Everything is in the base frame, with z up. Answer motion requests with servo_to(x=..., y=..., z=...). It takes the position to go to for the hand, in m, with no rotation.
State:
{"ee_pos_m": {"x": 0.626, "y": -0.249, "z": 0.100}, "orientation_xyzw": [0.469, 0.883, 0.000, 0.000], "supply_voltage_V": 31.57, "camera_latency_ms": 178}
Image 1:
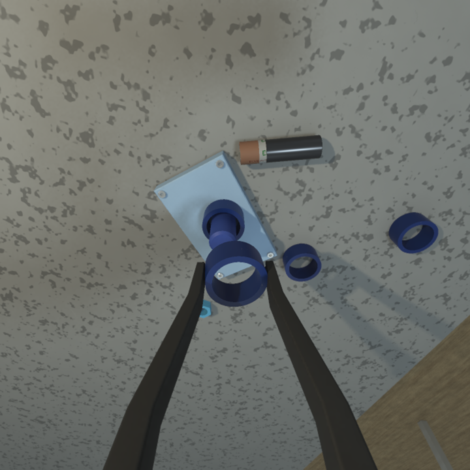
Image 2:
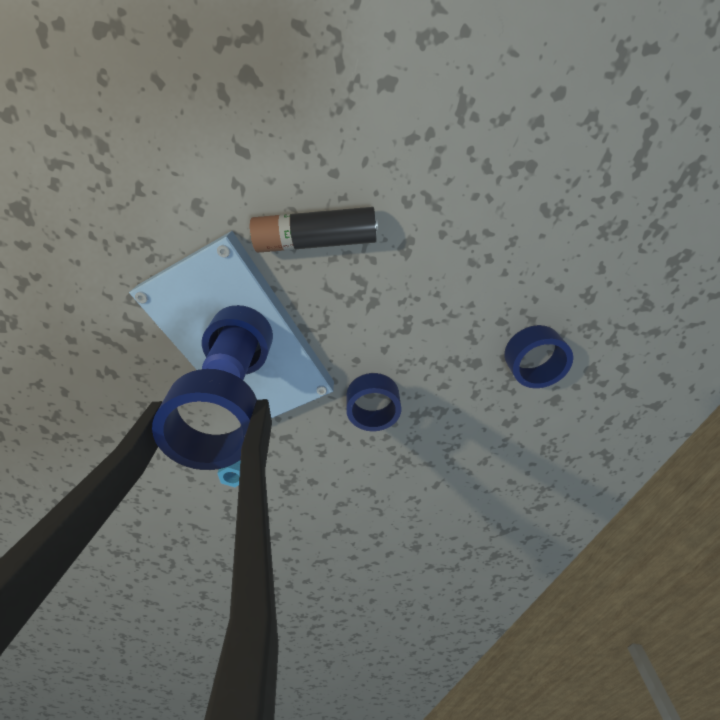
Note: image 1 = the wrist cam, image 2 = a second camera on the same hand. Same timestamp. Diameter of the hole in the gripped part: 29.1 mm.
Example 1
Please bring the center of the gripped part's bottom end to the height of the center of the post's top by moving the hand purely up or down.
servo_to(x=0.626, y=-0.249, z=0.061)
